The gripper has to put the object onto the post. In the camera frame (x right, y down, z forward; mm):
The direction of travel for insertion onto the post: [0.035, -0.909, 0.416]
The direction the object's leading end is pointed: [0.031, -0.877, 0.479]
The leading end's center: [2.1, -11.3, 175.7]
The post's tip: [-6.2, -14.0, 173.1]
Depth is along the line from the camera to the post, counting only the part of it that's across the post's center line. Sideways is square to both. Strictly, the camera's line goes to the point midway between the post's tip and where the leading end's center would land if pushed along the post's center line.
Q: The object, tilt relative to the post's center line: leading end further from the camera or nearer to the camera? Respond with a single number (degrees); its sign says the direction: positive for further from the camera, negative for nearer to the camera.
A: +4

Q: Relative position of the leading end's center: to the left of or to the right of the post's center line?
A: right

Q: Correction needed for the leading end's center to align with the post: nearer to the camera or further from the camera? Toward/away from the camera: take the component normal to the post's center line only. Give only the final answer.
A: nearer

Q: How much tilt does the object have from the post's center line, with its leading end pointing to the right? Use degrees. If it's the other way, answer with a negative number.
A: 0
